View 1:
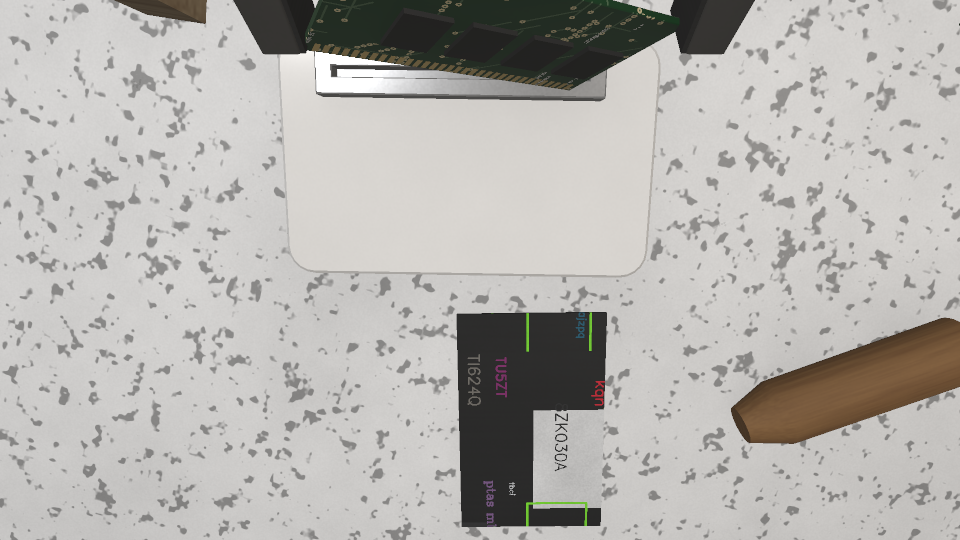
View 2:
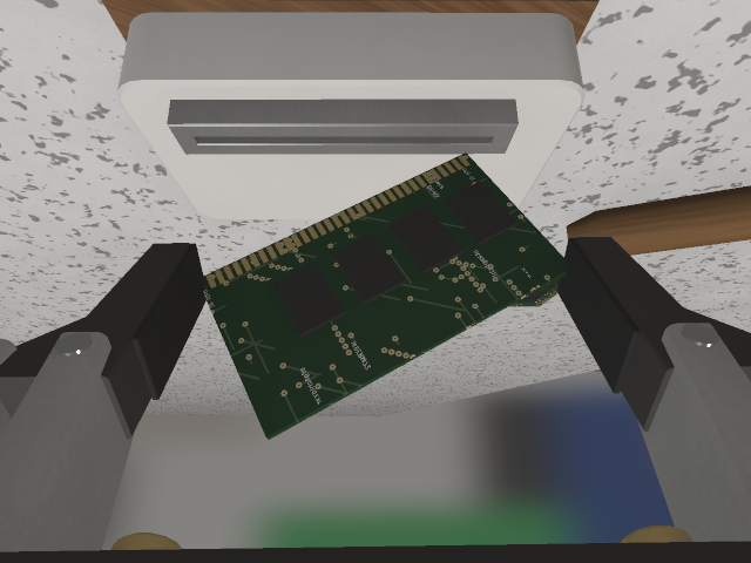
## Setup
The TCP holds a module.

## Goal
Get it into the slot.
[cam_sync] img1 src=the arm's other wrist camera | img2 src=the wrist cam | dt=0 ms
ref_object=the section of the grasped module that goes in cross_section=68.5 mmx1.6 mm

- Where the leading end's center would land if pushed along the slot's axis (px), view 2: (340, 146)
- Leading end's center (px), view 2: (339, 213)
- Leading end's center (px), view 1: (452, 69)
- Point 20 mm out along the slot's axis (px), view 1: (456, 57)
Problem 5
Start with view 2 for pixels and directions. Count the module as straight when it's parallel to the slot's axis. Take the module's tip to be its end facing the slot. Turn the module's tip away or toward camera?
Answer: toward
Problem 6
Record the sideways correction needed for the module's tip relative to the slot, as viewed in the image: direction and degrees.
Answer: Right, 28°
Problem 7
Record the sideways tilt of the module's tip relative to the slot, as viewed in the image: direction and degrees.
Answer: Left, 28°
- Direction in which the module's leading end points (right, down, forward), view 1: [-0.48, 0.05, 0.88]
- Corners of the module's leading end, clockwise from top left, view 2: (202, 275), (461, 154), (460, 159), (205, 279)
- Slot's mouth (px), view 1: (460, 72)
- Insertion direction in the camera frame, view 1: [0.00, -0.19, 0.98]
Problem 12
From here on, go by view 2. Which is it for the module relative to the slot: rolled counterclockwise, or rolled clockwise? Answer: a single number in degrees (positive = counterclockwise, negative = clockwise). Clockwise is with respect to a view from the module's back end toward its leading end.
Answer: 1
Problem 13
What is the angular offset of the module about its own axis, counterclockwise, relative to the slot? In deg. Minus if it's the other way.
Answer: 1
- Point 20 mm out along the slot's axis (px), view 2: (343, 217)
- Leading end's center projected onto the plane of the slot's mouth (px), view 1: (456, 81)
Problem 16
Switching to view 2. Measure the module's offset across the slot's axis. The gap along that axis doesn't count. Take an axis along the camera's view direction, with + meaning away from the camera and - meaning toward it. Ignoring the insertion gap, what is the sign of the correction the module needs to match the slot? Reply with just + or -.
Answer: -
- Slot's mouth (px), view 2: (344, 140)
